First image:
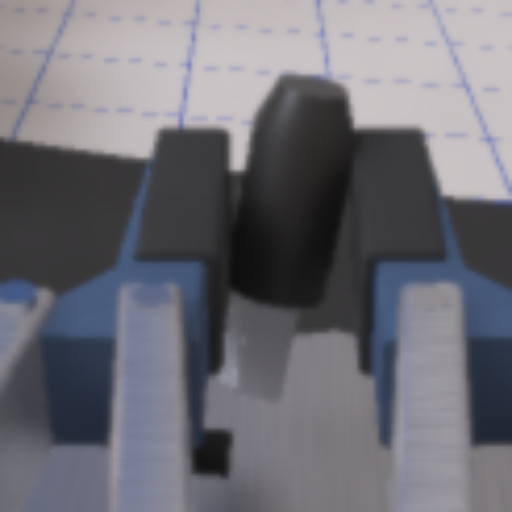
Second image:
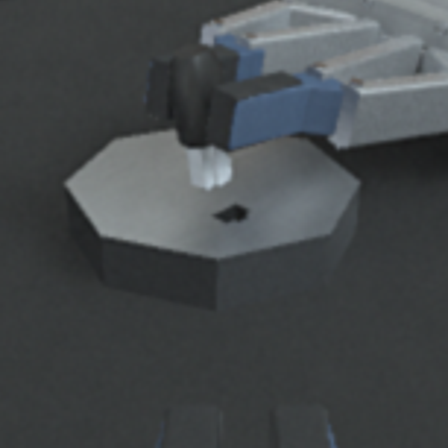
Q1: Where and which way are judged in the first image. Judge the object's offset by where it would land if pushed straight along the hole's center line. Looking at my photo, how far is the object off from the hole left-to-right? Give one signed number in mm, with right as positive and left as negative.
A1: +6.3 mm
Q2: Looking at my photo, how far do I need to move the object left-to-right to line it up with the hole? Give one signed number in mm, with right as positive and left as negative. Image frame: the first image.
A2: -6.3 mm
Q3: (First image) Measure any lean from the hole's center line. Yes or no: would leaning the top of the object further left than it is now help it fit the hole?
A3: yes
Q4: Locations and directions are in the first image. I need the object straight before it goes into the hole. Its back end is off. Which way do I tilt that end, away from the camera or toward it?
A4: Toward the camera.
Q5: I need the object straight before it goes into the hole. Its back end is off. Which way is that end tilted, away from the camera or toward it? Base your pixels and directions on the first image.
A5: Away from the camera.
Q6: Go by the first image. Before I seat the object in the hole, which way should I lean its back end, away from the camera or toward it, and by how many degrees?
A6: Toward the camera, by 7 degrees.
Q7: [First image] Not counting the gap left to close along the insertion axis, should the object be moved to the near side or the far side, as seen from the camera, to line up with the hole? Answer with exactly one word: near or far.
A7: near
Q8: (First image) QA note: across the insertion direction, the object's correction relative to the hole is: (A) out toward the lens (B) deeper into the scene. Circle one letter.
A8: A
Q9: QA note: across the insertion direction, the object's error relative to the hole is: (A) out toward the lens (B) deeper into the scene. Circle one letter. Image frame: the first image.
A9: B
